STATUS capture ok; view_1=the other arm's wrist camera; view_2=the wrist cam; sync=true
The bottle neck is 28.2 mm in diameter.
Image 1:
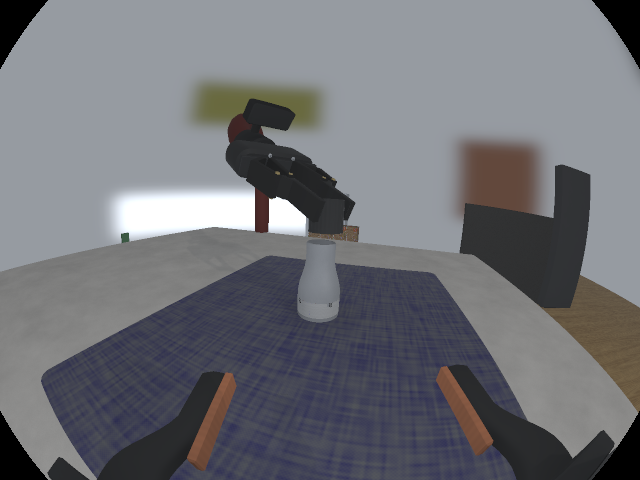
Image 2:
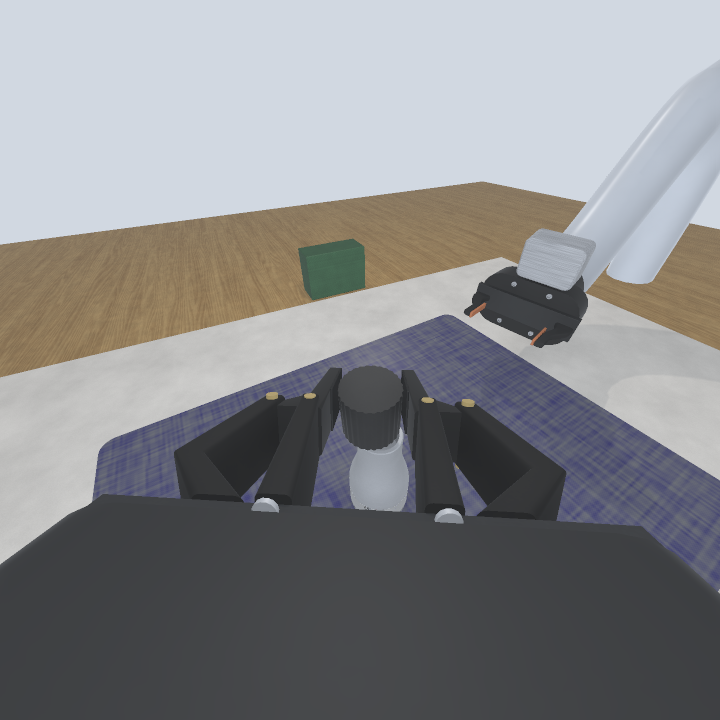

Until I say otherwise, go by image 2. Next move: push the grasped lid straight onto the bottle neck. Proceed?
Not yet. Shift the grasped lid 5.4 mm right and 0.5 mm farther from the camera. Then push it straight on.
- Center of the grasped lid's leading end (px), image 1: (325, 231)
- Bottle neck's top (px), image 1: (321, 242)
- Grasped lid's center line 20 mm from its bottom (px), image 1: (326, 211)
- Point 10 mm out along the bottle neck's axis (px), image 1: (321, 231)
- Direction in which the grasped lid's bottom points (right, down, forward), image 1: [-0.04, 0.99, 0.15]
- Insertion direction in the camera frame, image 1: [-0.05, 0.98, 0.18]
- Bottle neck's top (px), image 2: (380, 433)
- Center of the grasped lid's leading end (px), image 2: (371, 424)
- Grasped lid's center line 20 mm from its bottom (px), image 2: (370, 402)
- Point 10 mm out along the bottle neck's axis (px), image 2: (380, 423)
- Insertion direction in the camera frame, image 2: [0.03, 0.77, 0.64]
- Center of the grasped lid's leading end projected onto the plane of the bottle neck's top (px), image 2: (371, 434)
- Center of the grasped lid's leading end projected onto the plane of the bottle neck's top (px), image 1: (325, 241)
